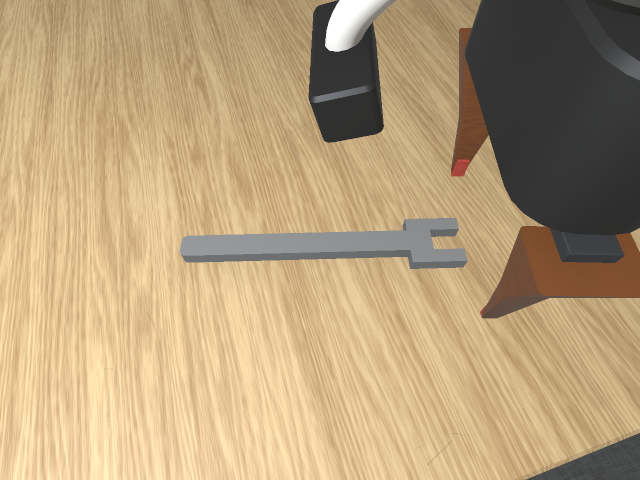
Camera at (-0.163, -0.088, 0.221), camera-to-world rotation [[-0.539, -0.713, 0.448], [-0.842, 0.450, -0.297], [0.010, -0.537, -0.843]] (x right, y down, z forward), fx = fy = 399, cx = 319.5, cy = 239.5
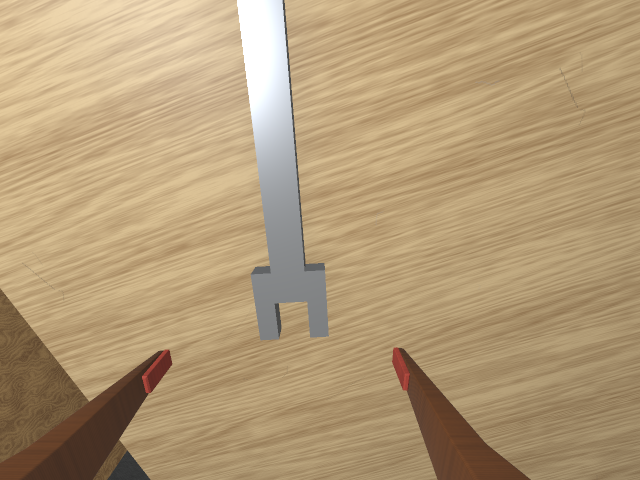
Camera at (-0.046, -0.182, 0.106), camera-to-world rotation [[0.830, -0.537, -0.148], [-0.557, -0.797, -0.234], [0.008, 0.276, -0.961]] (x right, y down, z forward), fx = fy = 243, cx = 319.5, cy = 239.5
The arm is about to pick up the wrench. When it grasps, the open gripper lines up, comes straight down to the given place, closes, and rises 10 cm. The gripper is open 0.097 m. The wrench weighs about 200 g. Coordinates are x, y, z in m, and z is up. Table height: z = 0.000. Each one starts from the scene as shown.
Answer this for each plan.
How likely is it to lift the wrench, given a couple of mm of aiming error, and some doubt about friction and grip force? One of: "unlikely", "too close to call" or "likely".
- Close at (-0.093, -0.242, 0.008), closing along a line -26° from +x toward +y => too close to call
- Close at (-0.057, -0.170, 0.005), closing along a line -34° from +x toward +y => likely
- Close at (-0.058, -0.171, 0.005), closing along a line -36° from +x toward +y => likely
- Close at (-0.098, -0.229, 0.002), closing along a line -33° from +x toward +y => likely
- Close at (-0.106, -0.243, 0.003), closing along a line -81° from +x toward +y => unlikely
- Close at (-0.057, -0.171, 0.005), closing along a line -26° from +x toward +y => likely
